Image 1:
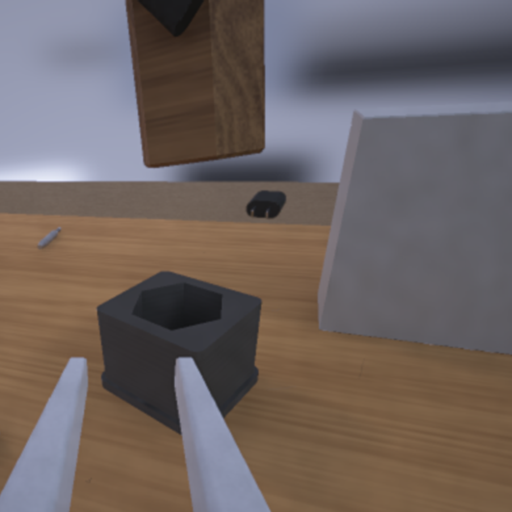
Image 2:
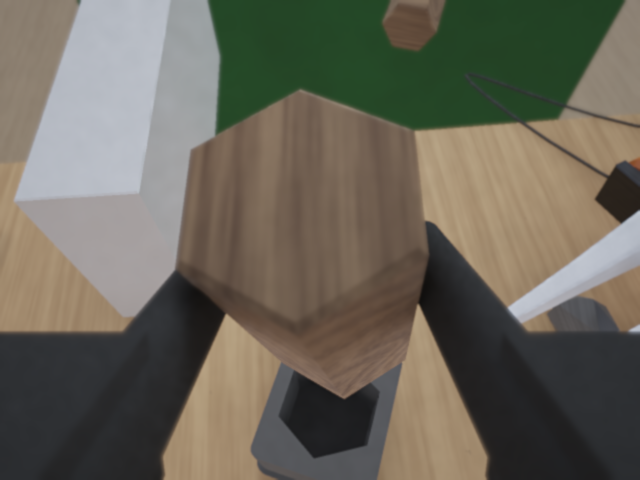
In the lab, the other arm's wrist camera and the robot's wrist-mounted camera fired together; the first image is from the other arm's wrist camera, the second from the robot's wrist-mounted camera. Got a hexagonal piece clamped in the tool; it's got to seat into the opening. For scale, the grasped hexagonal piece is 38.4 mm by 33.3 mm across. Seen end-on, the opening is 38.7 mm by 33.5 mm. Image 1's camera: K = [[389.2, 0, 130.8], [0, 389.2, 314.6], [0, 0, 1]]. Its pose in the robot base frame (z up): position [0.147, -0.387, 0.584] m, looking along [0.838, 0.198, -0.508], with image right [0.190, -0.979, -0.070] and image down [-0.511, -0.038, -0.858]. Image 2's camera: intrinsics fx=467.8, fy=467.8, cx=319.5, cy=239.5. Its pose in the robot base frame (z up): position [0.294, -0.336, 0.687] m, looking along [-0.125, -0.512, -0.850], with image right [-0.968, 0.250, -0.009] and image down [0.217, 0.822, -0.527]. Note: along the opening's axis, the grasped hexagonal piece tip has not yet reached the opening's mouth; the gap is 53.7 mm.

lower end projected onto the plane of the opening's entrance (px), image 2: x=338, y=379
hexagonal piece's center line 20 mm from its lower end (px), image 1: x=195, y=87
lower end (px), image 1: x=200, y=161

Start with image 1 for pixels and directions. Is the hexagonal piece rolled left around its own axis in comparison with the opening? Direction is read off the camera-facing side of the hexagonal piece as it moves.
no
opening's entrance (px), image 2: x=329, y=403
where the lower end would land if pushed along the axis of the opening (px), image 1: x=197, y=311
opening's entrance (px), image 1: x=178, y=304
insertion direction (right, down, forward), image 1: [0.07, 0.86, 0.51]
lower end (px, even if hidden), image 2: x=342, y=327
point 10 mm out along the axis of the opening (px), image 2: x=330, y=397

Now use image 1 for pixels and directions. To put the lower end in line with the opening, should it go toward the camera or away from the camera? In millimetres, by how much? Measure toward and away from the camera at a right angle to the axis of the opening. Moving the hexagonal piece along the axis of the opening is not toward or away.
5.9 mm away

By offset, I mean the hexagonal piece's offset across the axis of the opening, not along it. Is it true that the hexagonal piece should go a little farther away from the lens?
Yes
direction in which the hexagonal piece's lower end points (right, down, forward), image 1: [0.13, 0.92, 0.36]
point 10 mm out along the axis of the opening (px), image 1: x=177, y=281
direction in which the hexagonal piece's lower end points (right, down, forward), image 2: [0.13, 0.41, 0.90]

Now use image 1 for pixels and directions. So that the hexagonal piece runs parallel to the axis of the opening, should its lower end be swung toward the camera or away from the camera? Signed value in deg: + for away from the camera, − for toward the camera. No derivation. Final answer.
+9

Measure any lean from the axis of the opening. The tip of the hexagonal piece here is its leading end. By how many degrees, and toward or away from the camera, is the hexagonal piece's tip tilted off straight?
9 degrees, toward the camera.
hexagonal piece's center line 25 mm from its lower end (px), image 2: x=334, y=301

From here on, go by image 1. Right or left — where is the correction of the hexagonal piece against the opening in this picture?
Left

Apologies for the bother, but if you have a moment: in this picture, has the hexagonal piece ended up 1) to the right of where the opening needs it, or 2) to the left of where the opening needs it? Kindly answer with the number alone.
1

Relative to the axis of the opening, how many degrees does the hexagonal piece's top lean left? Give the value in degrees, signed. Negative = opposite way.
+5

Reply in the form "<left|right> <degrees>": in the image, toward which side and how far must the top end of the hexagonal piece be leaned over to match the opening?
right 5

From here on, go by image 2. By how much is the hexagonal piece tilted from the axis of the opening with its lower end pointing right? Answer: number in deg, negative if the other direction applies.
+7
